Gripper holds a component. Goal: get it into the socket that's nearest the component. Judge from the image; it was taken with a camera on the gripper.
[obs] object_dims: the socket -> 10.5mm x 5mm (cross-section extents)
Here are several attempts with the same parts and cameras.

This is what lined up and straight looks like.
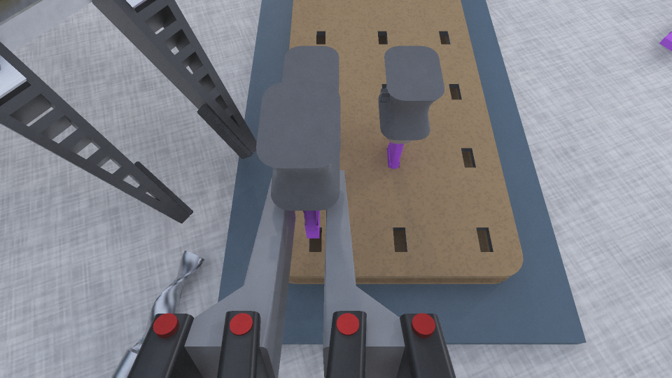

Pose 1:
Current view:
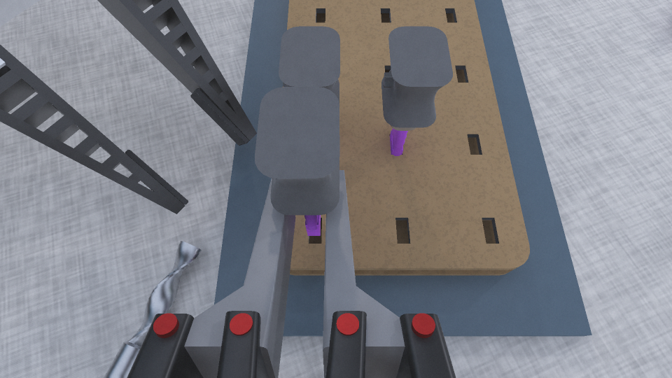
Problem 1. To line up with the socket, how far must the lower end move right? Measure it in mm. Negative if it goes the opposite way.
0.0
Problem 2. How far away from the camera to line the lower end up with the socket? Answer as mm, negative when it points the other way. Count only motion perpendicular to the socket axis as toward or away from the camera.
-0.2
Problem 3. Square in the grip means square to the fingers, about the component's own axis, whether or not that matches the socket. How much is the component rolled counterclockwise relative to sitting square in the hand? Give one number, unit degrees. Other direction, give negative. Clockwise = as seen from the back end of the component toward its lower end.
0
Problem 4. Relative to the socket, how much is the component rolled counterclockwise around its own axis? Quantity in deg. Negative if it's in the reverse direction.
0
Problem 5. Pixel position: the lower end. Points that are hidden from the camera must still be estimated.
[314, 223]

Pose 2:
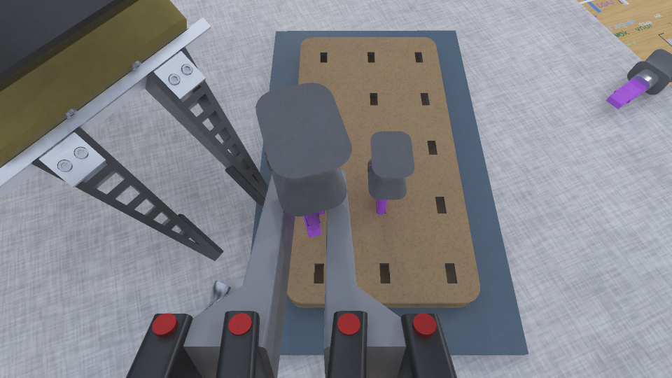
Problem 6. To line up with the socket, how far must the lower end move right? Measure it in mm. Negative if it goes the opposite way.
0.1
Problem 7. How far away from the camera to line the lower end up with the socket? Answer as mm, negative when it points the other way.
-0.2
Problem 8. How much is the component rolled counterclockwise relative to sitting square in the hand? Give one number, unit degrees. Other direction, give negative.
17
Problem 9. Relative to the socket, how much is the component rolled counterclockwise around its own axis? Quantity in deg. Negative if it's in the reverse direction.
17
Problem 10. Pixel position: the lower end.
[311, 224]

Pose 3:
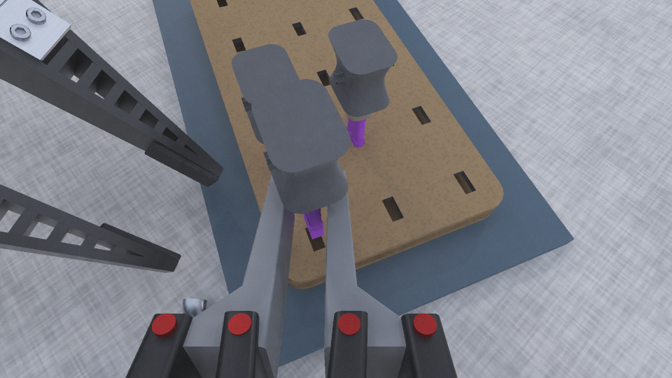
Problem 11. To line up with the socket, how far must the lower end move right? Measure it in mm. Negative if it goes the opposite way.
0.1
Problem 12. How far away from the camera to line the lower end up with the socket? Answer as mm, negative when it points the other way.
-0.2
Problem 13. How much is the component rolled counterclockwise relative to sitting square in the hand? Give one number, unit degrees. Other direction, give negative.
22
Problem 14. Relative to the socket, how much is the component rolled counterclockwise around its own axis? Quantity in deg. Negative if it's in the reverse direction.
0
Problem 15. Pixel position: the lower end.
[313, 225]

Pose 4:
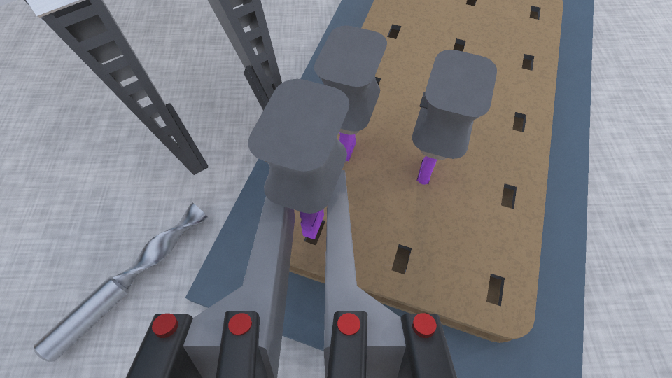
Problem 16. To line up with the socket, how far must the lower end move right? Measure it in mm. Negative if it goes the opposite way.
0.1
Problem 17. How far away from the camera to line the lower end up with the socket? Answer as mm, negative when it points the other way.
-0.1
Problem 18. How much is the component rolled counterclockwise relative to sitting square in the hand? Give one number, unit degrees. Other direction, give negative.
-19
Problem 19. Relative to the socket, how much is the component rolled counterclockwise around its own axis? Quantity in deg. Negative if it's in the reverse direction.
0
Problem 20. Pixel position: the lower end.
[313, 226]

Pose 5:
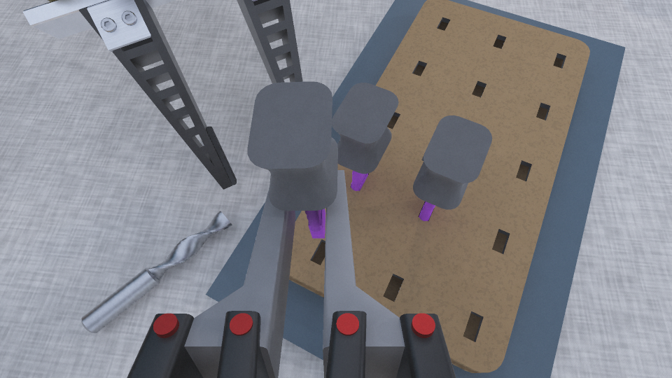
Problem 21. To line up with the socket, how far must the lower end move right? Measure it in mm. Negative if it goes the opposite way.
-1.0
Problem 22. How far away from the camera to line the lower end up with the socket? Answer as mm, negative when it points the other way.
-1.2
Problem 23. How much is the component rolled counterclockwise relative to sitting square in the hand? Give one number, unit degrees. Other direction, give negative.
-1
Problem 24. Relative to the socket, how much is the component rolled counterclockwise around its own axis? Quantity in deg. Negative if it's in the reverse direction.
26
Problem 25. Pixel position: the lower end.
[319, 225]

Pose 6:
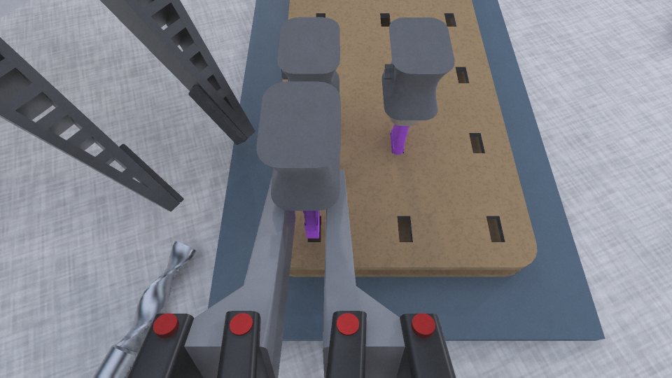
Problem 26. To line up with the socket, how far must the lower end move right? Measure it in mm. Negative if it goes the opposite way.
0.2
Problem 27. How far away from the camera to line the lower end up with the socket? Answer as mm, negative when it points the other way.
-0.1
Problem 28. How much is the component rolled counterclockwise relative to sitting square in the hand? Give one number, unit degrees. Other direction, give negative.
0
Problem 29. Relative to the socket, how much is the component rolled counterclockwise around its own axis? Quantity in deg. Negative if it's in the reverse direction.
0
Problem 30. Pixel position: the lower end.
[313, 226]

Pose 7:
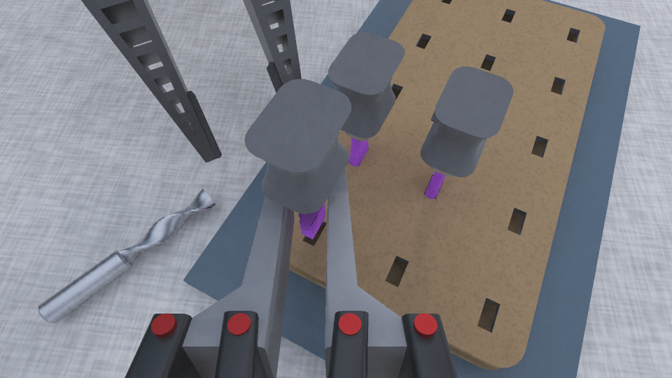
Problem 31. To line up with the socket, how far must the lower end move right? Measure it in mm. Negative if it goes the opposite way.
0.0
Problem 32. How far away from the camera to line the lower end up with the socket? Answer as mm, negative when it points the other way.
0.0
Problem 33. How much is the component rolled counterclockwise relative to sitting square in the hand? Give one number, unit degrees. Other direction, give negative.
-27
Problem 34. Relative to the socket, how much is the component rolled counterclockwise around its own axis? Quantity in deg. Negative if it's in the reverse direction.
0
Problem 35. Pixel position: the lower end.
[314, 225]
